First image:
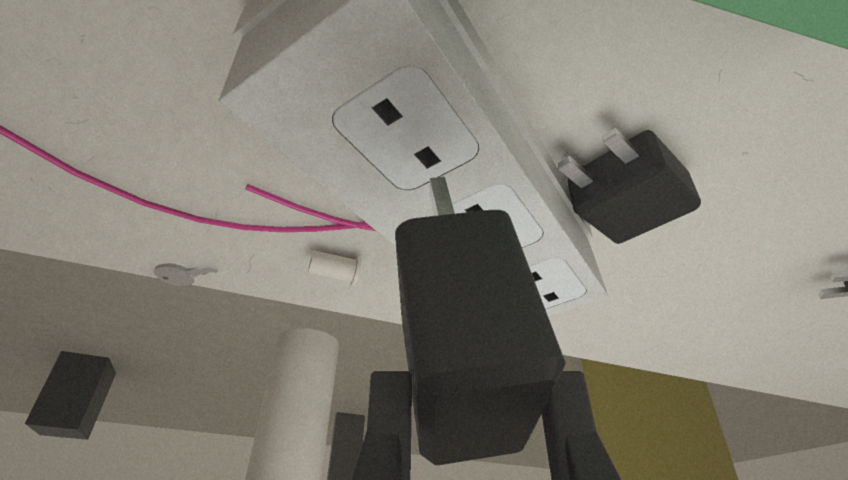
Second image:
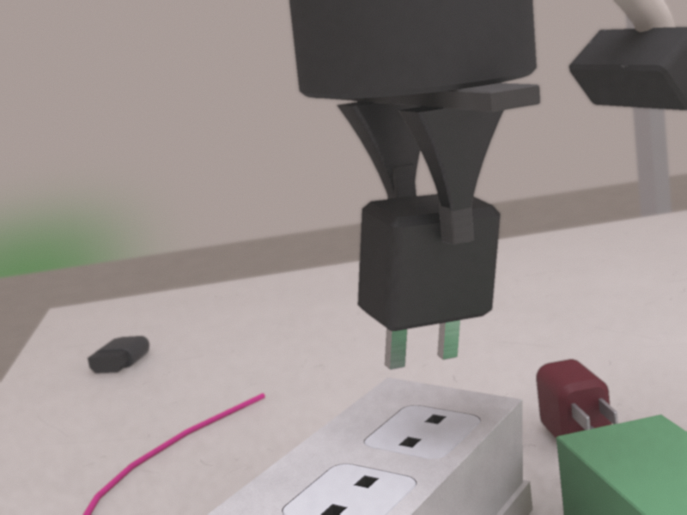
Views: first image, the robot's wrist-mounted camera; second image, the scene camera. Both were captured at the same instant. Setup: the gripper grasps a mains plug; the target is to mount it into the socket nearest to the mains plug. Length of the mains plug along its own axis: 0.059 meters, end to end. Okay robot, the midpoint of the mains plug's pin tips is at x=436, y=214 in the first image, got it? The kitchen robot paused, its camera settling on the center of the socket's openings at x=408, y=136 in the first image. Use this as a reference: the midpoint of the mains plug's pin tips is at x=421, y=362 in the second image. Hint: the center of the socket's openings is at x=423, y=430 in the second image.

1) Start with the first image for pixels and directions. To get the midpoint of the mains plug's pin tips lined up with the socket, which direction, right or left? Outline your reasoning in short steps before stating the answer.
Tip at x=436, y=214, socket at x=408, y=136
Gap along the axis ≈ 30.1 mm
Pushed straight in, it lands at x=429, y=144
Its miss has a component of 20.0 px right
Scale that way ≈ 3.15 px/mm
Offset = 20.0 / 3.15 = 6.3 mm
Answer: Left
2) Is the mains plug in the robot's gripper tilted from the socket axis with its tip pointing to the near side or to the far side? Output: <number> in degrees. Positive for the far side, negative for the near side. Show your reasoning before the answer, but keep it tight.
Tip at x=436, y=214
50 mm back along its center line: x=475, y=383
If it were straight, that would be at x=453, y=390
The difference has a component of 4.0 px to the near side
At about 1.77 px/mm, that's 4.0 / 1.77 = 2.3 mm
Its rear end leans asin(2.3 / 50) = 3° that way, so its tip points to the far side
Answer: +3
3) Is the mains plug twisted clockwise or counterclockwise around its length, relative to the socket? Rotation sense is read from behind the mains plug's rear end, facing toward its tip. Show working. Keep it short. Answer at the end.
Across its tip, its midline runs from x=429, y=215 to x=443, y=213
Matched to the socket, that would run from x=430, y=218 to x=442, y=211
So it's rolled about 33° clockwise
Answer: Clockwise
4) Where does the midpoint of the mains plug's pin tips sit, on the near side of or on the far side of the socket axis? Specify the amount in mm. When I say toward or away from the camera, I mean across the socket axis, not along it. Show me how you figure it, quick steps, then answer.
The first image: tip at x=436, y=214, socket at x=408, y=136
The second image: tip at x=421, y=362, socket at x=423, y=430
Let g be the gap along the axis, d the offset away from the first image's camera, and s the offset to the right in the first image
s ≈ 6.4 mm
In the first image it looks 21.8 mm out along the axis: 0.63 g + 0.78 d - 0.03 s = 21.8
In the second image it looks 24.2 mm out along the axis: 0.91 g - 0.23 d - 0.35 s = 24.2
Solving: g = 30.0 mm, d = 3.9 mm
Answer: 3.9 mm to the far side
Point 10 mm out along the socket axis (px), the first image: x=409, y=157
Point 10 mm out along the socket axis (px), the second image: x=422, y=405
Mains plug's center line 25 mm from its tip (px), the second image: x=425, y=297
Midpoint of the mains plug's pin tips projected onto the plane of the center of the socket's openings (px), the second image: x=423, y=439
